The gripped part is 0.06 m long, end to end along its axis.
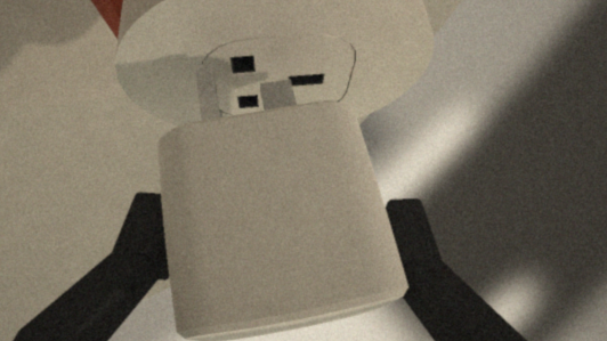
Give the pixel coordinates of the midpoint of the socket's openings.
(279, 82)
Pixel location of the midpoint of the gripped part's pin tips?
(246, 89)
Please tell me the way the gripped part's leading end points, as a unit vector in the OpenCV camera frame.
[-0.19, -0.80, 0.58]
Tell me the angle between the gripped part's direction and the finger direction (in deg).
19
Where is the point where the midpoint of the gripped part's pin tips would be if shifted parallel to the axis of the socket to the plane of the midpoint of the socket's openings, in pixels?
(245, 72)
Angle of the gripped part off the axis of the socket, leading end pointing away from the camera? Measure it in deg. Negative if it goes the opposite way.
6
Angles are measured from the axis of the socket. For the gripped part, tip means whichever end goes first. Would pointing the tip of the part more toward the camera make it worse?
No
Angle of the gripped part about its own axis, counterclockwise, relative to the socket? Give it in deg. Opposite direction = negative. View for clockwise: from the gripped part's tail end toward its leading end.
-1
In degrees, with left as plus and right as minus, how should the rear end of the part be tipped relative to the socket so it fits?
+6°
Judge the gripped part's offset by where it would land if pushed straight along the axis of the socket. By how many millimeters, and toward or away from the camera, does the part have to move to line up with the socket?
7 mm away from the camera.
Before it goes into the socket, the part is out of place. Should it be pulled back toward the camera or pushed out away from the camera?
Pushed out
